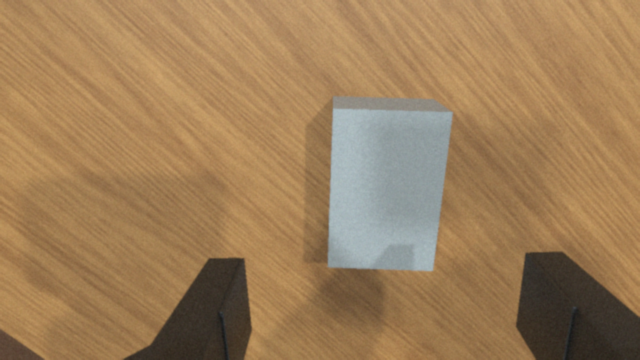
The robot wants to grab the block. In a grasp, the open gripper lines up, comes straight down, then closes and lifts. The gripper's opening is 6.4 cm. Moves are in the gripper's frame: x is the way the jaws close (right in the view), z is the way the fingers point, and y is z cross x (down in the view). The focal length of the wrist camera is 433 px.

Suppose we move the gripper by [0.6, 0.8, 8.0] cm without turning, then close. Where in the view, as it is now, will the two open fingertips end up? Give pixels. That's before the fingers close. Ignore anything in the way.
[299, 201] and [453, 197]

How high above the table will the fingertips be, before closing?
1.1 cm

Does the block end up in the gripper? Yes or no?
Yes

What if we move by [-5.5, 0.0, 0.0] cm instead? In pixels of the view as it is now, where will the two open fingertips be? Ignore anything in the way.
[27, 298] and [287, 294]
